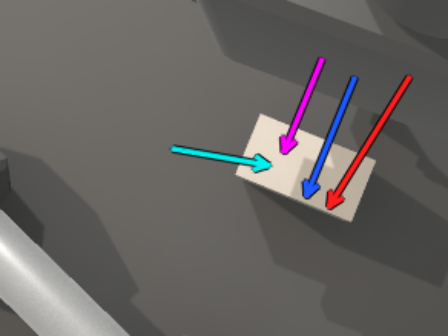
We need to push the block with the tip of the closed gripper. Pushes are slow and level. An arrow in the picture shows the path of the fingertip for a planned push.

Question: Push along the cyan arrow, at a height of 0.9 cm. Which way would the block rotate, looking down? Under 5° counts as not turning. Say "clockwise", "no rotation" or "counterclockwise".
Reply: no rotation

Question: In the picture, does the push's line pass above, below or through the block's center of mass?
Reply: Through it

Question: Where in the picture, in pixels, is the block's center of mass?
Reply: (304, 170)

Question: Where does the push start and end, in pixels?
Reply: From (173, 148) to (267, 165)
